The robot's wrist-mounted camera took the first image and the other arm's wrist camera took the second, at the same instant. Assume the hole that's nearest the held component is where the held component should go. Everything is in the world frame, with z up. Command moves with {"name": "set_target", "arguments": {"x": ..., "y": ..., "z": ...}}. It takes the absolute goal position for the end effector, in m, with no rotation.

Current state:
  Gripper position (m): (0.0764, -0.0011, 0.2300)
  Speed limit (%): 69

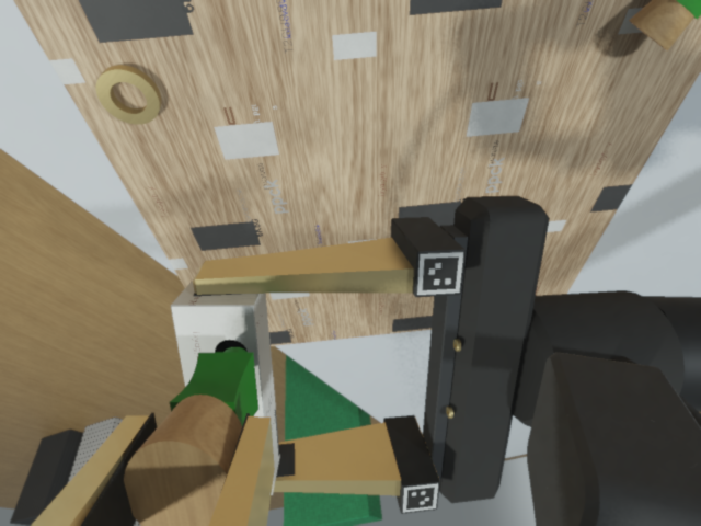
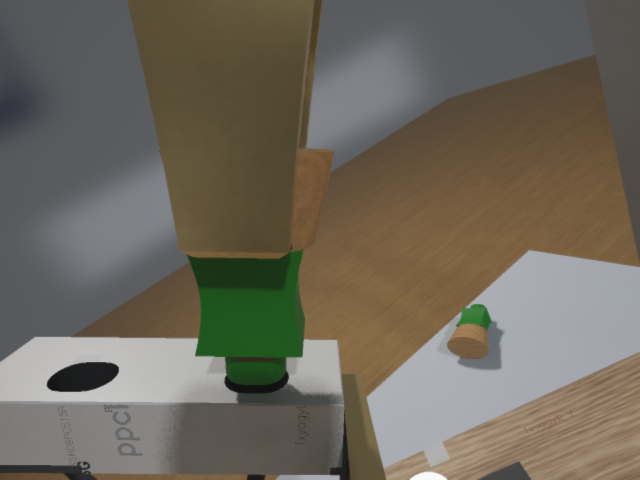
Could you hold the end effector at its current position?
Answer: {"name": "set_target", "arguments": {"x": 0.0764, "y": -0.0011, "z": 0.2300}}
